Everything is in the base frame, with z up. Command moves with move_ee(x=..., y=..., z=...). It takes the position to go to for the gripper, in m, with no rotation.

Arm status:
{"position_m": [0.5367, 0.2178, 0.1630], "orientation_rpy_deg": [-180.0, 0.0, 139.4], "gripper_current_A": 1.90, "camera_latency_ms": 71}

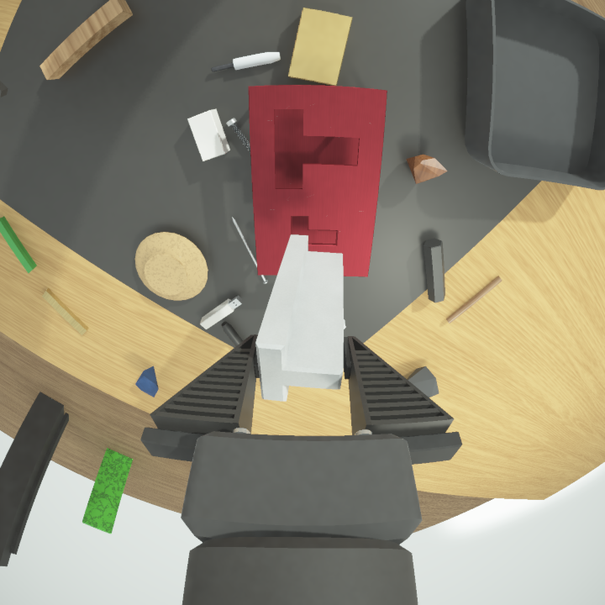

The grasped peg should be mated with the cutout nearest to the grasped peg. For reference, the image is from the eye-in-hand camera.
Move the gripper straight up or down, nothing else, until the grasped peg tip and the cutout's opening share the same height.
move_ee(x=0.5367, y=0.2178, z=0.1241)
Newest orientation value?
[-180.0, 0.0, 139.4]
